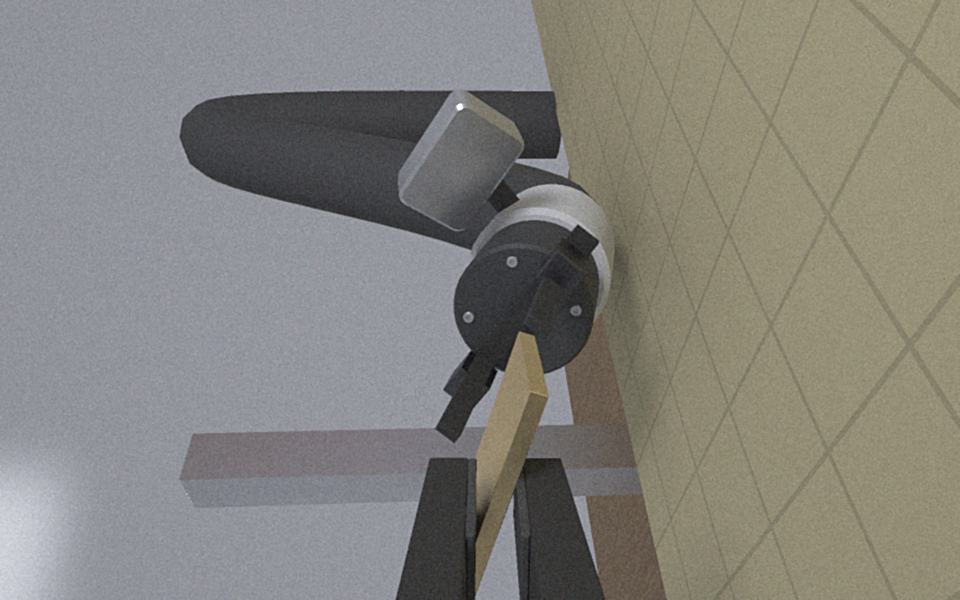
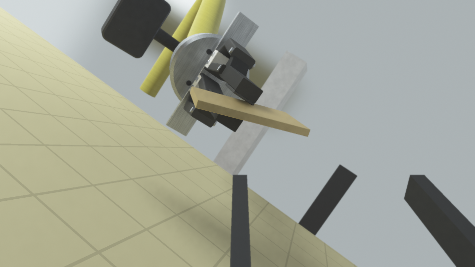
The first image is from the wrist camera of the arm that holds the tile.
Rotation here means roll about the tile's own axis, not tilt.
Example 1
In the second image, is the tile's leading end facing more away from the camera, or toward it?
Toward

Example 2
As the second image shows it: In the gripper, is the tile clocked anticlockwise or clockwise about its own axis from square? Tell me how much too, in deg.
17.5° anticlockwise
